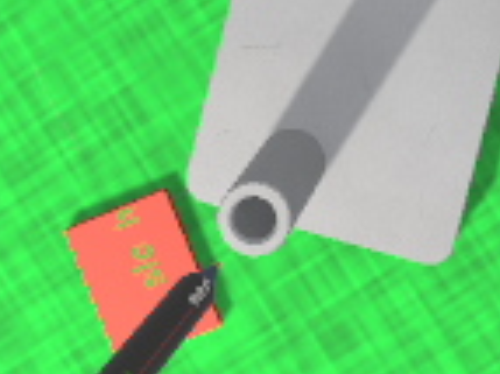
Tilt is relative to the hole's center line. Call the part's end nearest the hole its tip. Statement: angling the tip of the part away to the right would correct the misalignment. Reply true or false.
false

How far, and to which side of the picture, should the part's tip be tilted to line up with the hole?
3° to the left

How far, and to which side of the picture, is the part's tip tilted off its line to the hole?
3° to the right
